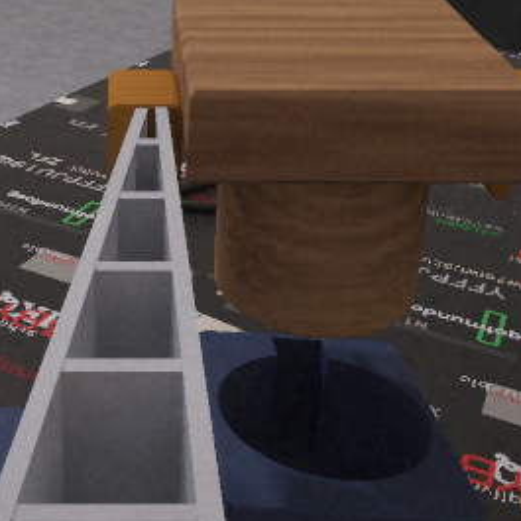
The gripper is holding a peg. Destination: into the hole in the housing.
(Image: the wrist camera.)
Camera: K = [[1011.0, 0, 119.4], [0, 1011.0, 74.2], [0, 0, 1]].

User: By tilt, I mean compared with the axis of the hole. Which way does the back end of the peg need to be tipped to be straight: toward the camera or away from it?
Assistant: The back end needs to be tipped away from the camera.
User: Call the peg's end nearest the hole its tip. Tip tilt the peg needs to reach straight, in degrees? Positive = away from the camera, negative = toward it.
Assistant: -7°
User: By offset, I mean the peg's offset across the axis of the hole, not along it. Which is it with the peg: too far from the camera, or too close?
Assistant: Too far from the camera, 13.8 mm.
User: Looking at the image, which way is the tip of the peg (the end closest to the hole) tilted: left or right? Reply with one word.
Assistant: right
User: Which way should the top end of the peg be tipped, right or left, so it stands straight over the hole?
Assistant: It should be tipped right.
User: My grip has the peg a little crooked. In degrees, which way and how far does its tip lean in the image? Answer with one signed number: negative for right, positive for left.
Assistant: -3°
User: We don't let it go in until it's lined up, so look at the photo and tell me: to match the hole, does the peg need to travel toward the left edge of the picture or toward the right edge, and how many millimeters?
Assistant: Toward the right edge, 4.7 mm
